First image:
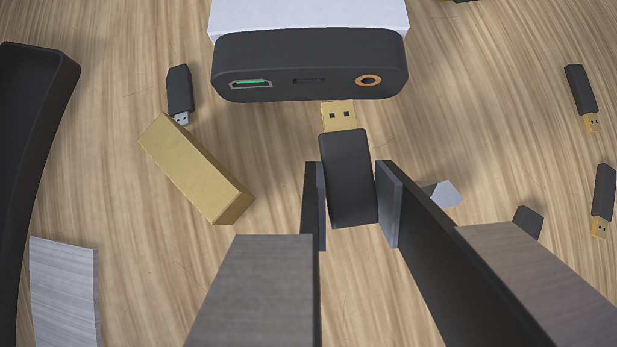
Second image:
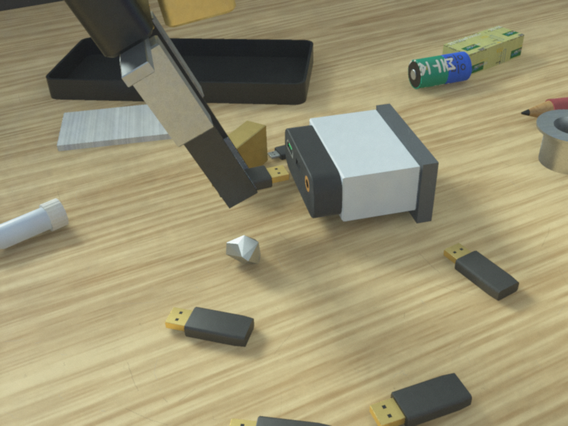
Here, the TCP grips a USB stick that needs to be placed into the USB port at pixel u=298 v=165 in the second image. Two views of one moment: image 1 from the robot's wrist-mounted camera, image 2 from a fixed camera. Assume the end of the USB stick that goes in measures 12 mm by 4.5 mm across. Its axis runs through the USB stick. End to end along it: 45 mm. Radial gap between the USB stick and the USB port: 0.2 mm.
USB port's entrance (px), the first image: (308, 81)
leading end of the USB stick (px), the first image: (336, 102)
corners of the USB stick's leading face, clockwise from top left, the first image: (320, 102), (353, 98), (351, 103), (320, 106)
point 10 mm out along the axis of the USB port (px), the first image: (309, 104)
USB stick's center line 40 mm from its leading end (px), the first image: (353, 210)
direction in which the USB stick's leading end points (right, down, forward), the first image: [-0.13, -0.98, 0.17]
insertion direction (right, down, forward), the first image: [-0.02, -0.99, 0.17]
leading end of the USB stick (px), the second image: (286, 172)
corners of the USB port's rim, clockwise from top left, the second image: (295, 157), (300, 166), (300, 173), (295, 163)
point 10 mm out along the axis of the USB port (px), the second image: (283, 167)
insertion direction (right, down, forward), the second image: [0.97, -0.15, 0.17]
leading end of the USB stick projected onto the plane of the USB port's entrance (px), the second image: (301, 169)
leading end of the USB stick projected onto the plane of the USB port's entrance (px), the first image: (335, 77)
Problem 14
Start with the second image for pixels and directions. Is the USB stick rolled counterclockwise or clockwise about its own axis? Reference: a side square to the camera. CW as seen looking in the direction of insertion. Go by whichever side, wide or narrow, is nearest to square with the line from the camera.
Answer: clockwise
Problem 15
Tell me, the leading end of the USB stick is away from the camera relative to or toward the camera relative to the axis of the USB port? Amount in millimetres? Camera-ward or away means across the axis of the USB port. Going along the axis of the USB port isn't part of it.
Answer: toward, 9.7 mm
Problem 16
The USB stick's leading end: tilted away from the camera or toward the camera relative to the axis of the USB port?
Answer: away
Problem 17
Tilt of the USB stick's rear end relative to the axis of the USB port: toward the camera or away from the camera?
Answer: toward
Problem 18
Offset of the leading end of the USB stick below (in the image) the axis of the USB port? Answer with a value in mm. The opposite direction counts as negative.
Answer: +3.4
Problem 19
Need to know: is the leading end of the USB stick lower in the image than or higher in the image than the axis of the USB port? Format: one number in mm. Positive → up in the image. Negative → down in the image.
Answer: -3.4
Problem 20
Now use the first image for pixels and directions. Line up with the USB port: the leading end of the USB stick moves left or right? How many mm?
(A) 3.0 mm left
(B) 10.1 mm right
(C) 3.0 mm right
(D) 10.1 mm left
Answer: D
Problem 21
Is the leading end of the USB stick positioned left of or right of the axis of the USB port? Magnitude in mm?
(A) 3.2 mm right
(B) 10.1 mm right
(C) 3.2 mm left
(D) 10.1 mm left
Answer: B
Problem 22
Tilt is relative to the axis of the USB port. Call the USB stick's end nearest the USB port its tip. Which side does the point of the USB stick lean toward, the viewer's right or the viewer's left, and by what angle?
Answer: The viewer's left, 6°
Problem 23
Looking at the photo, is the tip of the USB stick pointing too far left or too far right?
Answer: It's pointing too far left.
